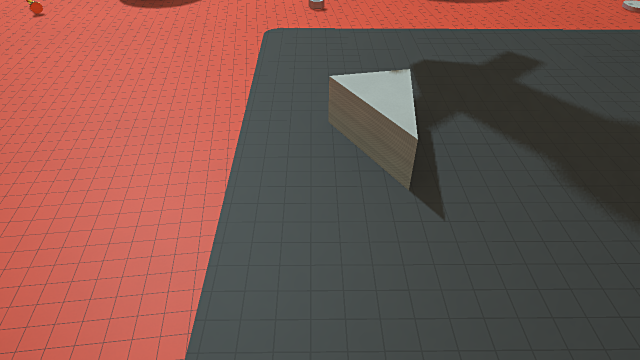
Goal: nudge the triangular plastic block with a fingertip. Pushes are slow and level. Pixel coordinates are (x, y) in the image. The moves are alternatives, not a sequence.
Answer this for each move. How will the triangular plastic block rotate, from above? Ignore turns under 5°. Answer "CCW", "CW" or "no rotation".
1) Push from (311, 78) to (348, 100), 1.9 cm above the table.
CCW
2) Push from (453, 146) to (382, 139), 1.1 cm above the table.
CW
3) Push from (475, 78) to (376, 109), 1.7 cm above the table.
CCW
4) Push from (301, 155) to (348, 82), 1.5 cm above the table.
CW
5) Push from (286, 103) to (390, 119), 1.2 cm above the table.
CW
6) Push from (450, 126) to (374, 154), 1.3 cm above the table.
CW
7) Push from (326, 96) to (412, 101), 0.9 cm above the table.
CW
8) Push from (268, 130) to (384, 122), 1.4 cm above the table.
CCW
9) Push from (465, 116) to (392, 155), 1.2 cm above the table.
CW
